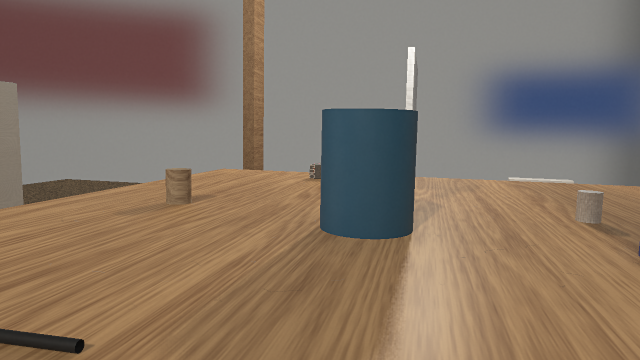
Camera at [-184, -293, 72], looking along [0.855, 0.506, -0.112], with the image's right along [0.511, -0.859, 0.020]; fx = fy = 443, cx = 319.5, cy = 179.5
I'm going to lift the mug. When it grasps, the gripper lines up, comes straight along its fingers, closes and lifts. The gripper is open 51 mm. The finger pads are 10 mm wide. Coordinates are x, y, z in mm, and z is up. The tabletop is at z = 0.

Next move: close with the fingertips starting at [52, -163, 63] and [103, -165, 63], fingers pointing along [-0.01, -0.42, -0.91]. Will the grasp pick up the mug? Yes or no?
Yes
